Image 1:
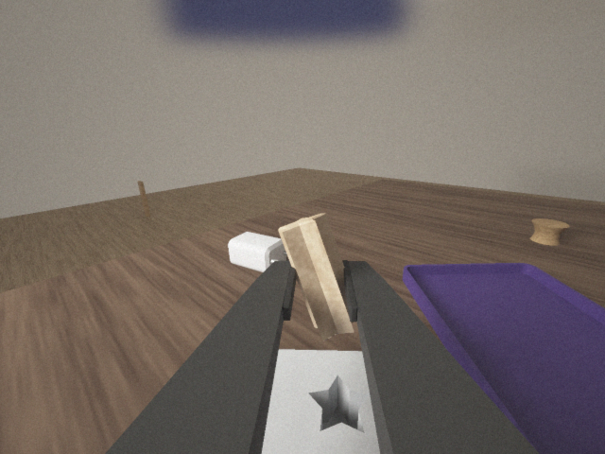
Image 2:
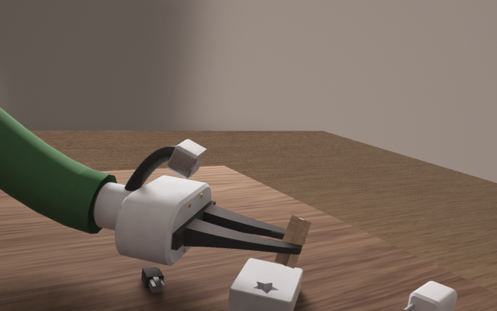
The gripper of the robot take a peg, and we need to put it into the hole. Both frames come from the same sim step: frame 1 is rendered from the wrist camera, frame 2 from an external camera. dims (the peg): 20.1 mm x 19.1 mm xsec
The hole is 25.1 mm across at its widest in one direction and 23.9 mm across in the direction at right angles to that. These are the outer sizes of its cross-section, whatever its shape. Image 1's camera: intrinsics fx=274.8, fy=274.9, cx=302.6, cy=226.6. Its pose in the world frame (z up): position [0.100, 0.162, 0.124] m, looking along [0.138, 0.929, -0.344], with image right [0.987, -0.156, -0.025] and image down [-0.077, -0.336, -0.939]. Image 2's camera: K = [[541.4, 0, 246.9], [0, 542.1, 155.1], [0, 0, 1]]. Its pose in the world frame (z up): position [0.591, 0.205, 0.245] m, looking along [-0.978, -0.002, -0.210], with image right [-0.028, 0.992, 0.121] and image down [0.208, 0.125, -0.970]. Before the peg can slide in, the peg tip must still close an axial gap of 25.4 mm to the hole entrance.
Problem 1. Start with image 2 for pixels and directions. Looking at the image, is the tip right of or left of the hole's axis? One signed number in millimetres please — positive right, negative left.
+13.5
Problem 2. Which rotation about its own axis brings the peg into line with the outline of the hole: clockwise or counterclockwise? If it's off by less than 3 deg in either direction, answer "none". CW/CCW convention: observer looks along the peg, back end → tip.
none
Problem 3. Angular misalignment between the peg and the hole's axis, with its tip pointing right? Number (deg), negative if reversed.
-13
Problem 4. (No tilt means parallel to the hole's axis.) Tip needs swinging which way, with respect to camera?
Away from the camera.
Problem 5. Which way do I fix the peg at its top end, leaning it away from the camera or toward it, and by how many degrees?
Toward the camera, 18°
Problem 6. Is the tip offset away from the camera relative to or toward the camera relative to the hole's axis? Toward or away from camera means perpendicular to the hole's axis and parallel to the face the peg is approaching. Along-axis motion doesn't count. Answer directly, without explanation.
Toward
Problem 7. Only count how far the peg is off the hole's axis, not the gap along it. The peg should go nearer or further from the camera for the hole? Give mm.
Further, 1.4 mm.
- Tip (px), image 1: (338, 326)
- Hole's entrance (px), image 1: (339, 403)
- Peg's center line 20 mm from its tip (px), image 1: (321, 281)
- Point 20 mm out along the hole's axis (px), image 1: (341, 364)
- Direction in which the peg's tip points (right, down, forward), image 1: [0.34, 0.93, 0.13]
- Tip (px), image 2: (283, 264)
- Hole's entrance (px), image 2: (265, 287)
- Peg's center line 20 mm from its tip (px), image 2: (291, 244)
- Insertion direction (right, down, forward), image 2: [-0.12, 0.97, 0.21]
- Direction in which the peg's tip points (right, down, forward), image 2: [-0.36, 0.93, -0.08]
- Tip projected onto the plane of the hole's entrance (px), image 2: (279, 290)
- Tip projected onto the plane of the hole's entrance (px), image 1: (336, 373)
